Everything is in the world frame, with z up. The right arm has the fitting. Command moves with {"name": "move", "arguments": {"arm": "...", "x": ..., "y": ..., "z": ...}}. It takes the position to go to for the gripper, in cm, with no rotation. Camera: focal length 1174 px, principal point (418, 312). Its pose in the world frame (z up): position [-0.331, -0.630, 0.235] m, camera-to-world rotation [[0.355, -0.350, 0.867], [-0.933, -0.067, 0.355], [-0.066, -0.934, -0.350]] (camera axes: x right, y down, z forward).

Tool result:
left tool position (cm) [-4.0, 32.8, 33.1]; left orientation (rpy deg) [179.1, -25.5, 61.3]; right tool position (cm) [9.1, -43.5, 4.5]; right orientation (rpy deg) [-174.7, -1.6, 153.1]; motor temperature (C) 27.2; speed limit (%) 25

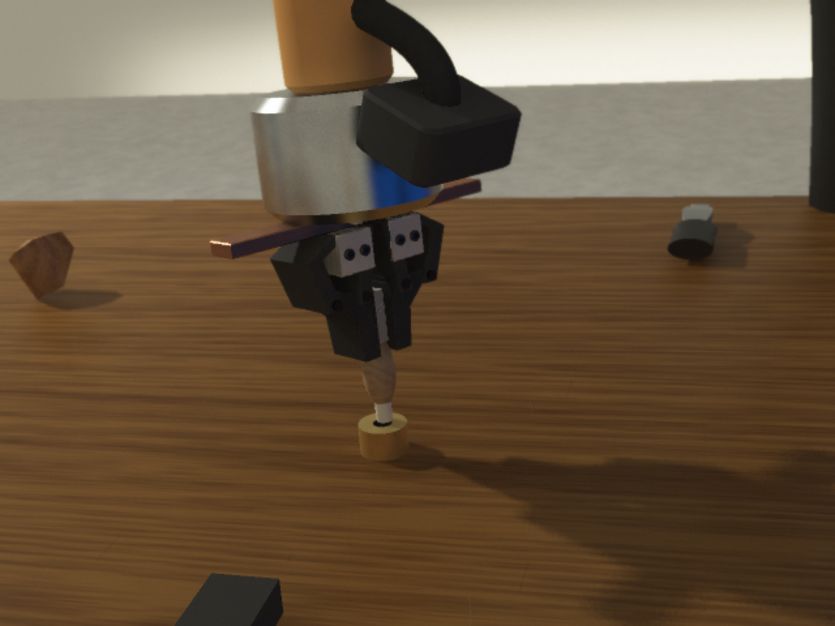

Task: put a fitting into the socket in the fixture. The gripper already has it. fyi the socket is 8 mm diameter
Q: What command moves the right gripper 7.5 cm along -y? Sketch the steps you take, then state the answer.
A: Now at [9.1, -43.5, 4.5]
Move by [0.0, -7.5, 0.0]
x: 9.1 + 0.0 = 9.1
y: -43.5 - 7.5 = -51.0
z: 4.5 + 0.0 = 4.5
So: {"name": "move", "arguments": {"arm": "right", "x": 9.1, "y": -51.0, "z": 4.5}}
